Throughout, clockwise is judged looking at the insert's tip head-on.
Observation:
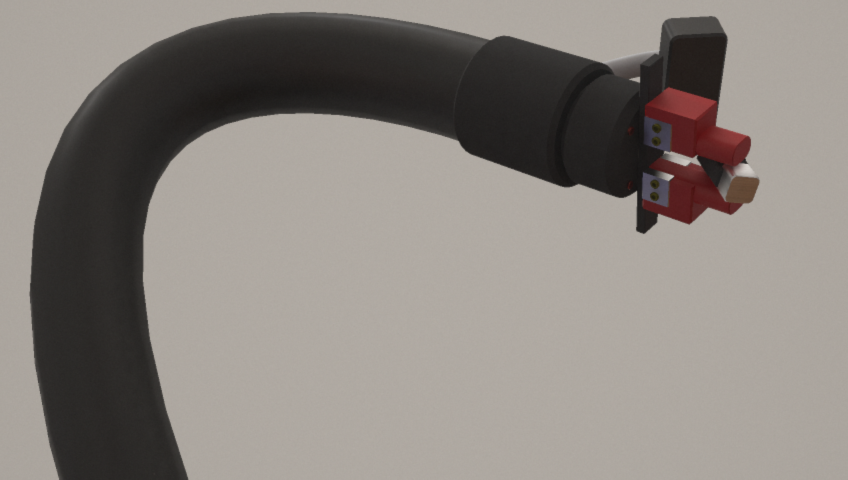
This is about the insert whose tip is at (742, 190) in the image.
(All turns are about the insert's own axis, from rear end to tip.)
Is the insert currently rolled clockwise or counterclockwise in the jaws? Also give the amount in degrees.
clockwise, 15°
